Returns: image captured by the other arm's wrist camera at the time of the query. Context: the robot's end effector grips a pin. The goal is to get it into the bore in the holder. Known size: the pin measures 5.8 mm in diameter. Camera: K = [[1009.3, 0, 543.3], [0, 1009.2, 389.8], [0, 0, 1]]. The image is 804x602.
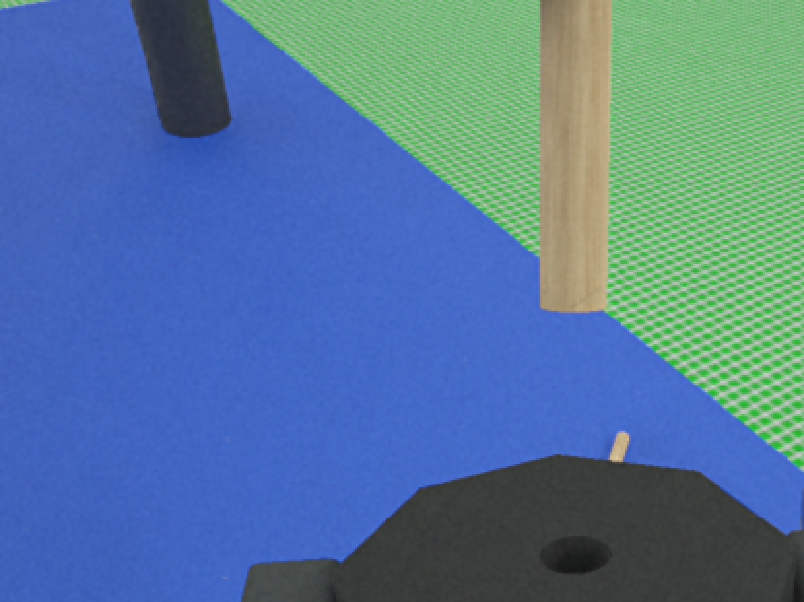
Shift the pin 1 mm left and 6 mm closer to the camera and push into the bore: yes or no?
No. Swing the pin's tail end 3 deg left and 8 deg closer to the camera, pivoting on its tip. Then make that move, and guide it straight in.

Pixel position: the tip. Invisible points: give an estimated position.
(573, 306)

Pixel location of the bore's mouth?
(575, 554)

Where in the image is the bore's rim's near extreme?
(576, 574)

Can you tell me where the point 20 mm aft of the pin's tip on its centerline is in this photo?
(575, 65)

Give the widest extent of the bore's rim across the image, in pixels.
72 px

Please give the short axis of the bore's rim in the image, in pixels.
38 px

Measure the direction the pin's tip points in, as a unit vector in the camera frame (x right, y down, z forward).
[0.00, 0.97, 0.24]

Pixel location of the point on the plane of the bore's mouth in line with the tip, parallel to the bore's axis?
(584, 521)

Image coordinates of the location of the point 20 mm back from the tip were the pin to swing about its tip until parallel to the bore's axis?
(560, 65)
